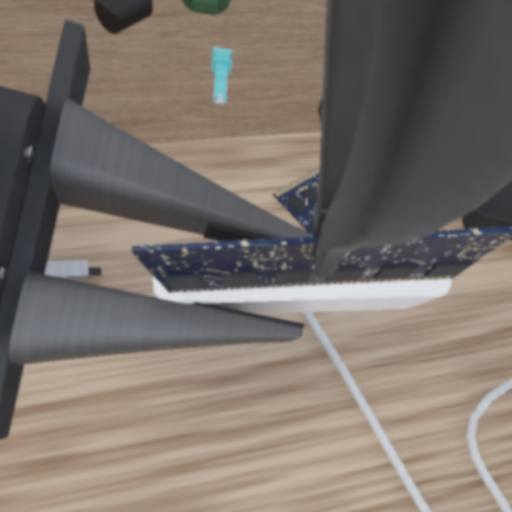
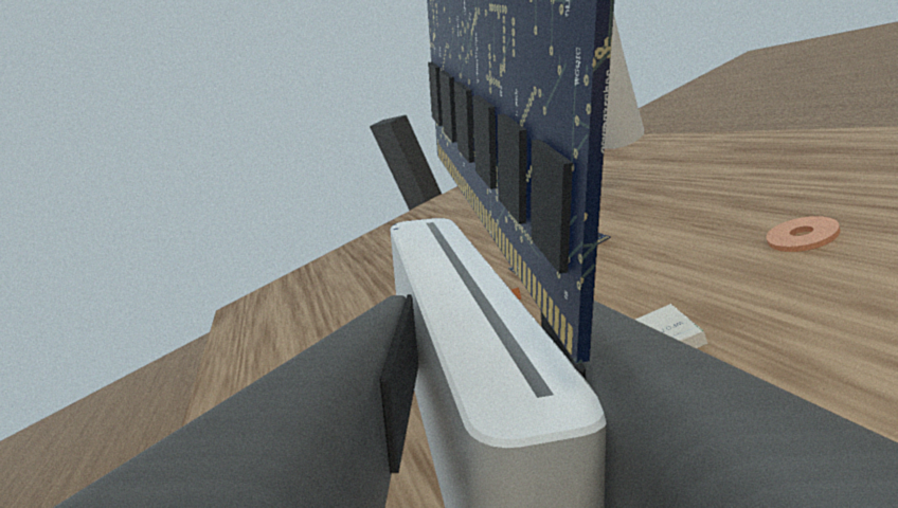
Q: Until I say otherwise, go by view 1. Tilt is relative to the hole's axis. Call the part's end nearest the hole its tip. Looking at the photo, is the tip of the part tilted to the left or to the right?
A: To the right.
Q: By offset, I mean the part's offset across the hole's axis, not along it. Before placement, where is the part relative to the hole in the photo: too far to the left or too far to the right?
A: It's too far to the left.
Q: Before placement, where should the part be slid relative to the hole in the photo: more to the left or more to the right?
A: It should be slid more to the right.
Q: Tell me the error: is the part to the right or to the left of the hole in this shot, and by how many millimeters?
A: To the left, 3.2 millimeters
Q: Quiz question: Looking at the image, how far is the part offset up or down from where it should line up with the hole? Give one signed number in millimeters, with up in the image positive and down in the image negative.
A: -3.4 mm
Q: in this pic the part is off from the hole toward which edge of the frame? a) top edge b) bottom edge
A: b
